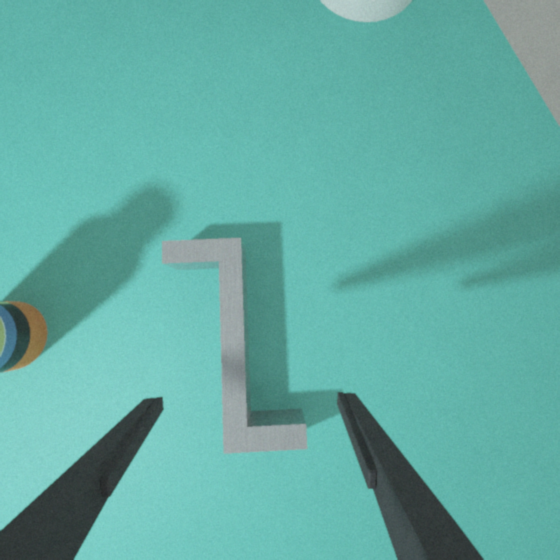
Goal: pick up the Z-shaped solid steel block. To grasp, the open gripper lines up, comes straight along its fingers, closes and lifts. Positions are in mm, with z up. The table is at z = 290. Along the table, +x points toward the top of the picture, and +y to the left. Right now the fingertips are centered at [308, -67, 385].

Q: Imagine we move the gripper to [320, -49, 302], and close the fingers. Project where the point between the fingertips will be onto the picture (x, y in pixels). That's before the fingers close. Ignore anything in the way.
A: [232, 345]

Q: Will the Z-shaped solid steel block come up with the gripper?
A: Yes.
